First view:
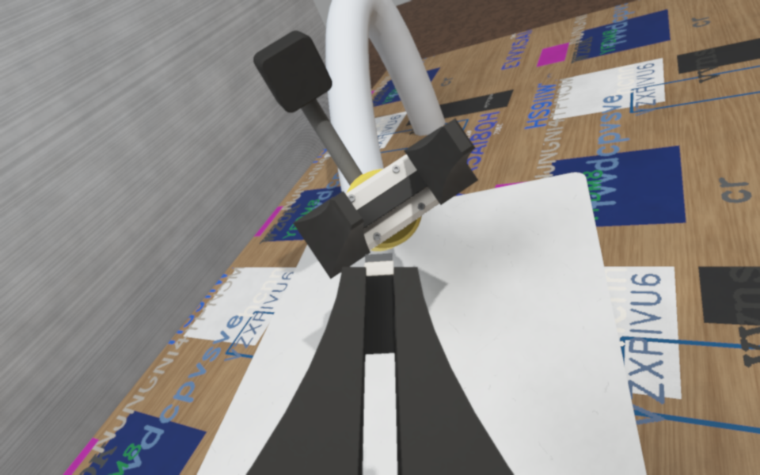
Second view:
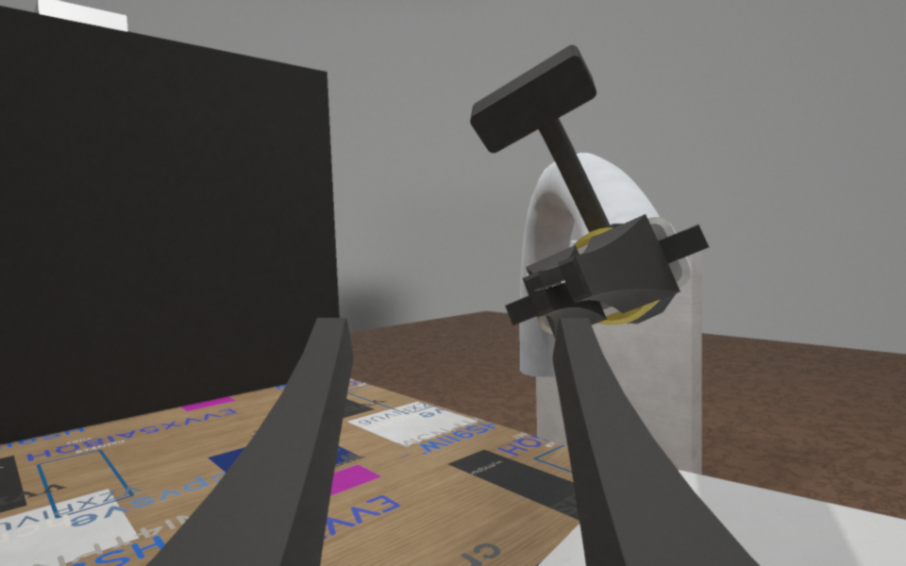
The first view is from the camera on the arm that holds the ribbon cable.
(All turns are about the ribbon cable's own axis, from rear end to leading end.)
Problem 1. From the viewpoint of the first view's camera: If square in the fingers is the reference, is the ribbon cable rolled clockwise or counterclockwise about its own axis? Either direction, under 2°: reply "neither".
Counterclockwise
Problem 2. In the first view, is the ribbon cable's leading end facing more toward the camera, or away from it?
Away
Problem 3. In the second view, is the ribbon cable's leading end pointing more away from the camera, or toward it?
Toward
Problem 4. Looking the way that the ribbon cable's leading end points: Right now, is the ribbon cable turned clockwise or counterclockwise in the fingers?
Counterclockwise
